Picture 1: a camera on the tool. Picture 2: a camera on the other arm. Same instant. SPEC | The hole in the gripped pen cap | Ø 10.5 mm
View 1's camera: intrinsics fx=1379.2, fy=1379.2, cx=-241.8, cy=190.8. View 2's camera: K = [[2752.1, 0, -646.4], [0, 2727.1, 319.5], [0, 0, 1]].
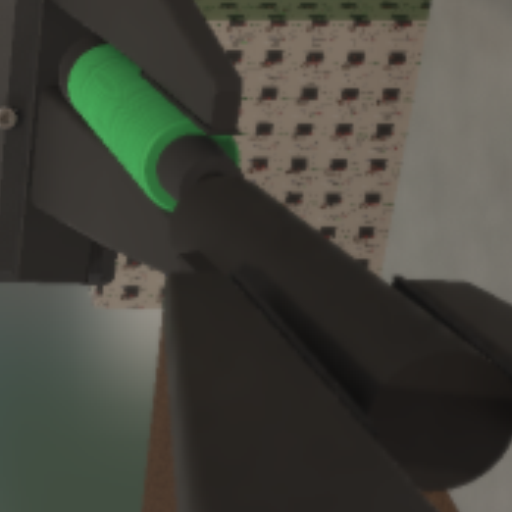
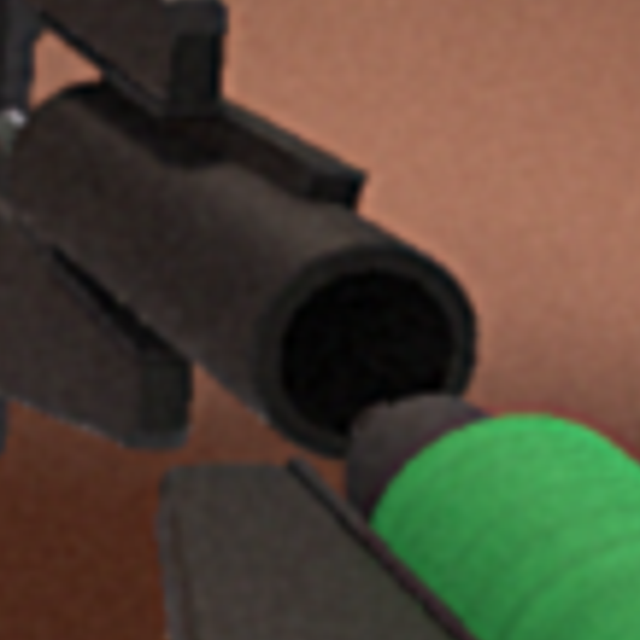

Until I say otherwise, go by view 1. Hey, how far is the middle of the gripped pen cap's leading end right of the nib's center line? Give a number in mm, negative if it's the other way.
-3
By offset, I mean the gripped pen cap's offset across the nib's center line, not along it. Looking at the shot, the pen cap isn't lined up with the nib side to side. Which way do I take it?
Right
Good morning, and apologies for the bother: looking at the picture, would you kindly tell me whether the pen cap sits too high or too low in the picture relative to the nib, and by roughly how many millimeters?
Too low, by 1 mm
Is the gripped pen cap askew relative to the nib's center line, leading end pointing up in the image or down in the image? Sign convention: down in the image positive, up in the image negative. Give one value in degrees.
1
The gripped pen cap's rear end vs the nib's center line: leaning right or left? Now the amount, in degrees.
right, 2°
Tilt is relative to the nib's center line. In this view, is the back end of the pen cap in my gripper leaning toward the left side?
No
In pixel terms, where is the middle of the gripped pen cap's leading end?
[220, 226]
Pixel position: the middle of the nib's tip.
[228, 204]
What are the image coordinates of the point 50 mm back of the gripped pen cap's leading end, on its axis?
[402, 387]
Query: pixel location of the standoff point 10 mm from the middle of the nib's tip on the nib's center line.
[252, 229]
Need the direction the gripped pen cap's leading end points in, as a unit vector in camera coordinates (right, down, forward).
[-0.02, -0.28, 0.96]
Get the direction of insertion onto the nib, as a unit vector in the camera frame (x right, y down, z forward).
[0.02, -0.30, 0.95]
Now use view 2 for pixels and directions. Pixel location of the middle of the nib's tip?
[379, 430]
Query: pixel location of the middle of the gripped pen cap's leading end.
[365, 354]
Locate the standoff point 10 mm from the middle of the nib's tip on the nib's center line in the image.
[321, 376]
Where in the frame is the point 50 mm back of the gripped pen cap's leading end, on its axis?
[123, 182]
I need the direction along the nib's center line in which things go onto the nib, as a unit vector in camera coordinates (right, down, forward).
[0.00, 0.29, -0.96]
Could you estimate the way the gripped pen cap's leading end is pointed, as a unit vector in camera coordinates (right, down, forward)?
[0.02, 0.25, -0.97]
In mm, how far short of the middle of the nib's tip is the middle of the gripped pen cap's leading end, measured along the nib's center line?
6 mm
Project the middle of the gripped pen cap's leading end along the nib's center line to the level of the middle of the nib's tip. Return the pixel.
[402, 386]
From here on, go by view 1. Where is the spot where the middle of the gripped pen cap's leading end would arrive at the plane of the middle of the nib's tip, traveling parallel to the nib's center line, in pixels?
[207, 211]
